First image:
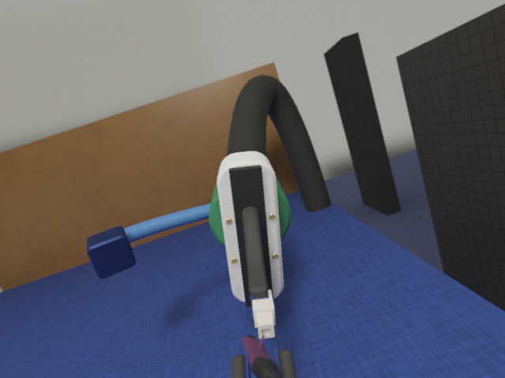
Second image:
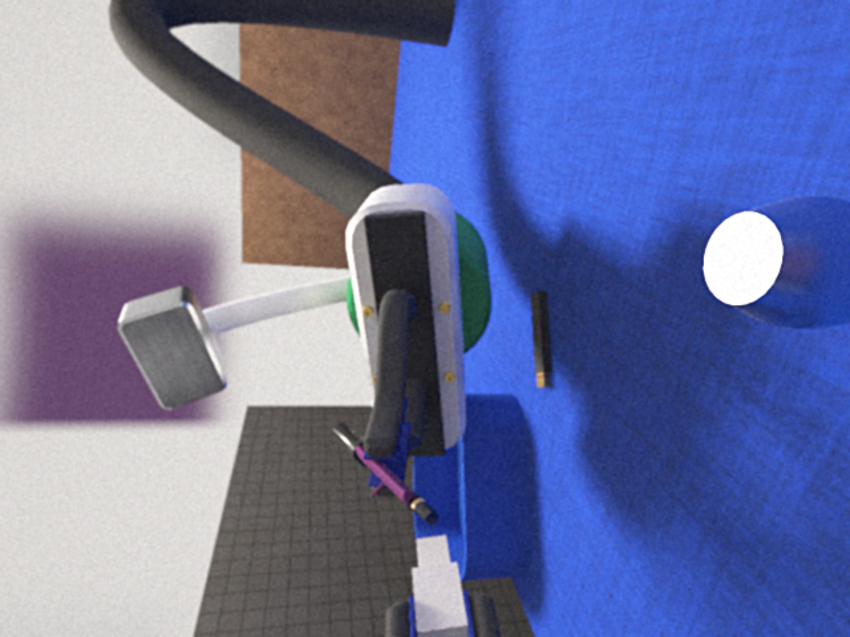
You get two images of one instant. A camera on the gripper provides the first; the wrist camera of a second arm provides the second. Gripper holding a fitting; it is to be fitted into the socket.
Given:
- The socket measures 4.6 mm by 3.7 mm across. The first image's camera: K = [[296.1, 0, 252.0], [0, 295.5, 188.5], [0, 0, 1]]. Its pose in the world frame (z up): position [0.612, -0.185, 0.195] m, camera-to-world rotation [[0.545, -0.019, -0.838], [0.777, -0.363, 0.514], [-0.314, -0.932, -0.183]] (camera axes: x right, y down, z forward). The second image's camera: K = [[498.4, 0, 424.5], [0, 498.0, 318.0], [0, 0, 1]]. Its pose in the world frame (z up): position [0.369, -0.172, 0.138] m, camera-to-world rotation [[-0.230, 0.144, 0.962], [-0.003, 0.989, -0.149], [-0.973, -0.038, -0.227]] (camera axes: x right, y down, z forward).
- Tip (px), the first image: (250, 337)
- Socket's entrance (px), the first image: (266, 331)
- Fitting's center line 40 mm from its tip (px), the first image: (265, 370)
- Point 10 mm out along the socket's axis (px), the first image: (268, 348)
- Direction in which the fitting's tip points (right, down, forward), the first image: [-0.13, 0.22, 0.97]
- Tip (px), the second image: (431, 519)
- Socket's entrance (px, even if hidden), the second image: (432, 547)
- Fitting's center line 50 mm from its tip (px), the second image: (349, 439)
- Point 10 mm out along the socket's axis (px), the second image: (428, 516)
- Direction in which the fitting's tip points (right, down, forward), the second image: [0.53, 0.20, -0.82]
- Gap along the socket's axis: 2.0 mm
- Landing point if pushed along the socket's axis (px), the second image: (432, 526)
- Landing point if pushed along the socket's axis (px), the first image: (250, 334)
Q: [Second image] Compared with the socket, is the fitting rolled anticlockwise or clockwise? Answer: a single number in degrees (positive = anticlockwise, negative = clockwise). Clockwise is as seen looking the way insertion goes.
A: -28
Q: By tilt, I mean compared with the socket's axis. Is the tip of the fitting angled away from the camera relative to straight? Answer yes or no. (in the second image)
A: no
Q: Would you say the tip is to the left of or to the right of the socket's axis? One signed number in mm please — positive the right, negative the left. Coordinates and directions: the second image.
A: 0.7
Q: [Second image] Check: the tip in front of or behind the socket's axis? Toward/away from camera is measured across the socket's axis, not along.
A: In front
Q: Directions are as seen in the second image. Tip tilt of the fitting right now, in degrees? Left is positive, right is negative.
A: -28°
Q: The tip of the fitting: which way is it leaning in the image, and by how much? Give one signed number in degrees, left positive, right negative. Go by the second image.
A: -28°
